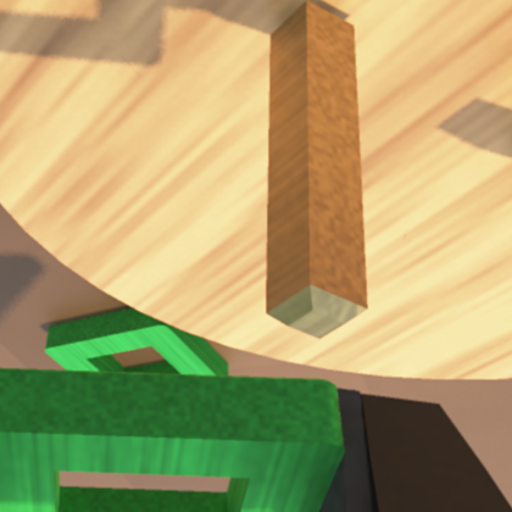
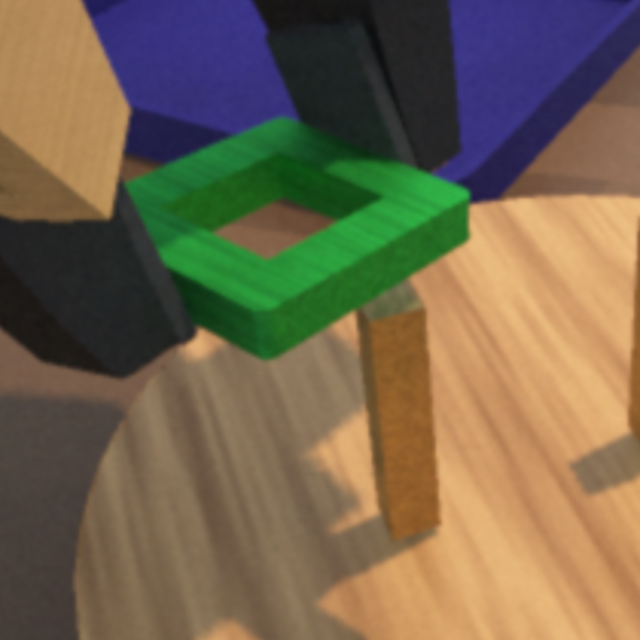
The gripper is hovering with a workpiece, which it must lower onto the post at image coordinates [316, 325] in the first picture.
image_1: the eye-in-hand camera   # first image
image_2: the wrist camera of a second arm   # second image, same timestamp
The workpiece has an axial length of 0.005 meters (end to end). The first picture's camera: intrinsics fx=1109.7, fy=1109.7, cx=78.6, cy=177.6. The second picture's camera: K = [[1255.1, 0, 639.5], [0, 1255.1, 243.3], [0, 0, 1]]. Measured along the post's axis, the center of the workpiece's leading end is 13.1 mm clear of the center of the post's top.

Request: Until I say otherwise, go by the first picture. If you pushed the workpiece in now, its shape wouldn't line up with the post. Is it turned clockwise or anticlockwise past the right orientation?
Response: It's turned anticlockwise past it.

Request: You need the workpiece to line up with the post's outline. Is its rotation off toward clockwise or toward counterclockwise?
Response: It's off toward counterclockwise.

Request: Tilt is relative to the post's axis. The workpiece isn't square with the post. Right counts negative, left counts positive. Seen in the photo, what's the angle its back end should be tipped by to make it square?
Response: 5°

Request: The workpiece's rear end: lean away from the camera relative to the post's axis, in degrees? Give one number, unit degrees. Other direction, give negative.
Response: -2
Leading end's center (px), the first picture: [147, 452]
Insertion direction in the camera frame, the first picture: [0.12, -0.79, 0.60]
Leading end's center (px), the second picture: [278, 249]
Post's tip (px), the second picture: [387, 287]
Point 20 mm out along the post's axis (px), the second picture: [372, 126]
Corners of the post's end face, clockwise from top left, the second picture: [367, 282], [398, 274], [408, 293], [376, 301]
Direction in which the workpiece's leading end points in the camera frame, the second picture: [-0.06, 0.86, 0.52]
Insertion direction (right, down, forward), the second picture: [-0.04, 0.81, 0.58]
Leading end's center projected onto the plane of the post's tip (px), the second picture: [295, 355]
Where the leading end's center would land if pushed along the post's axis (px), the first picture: [158, 311]
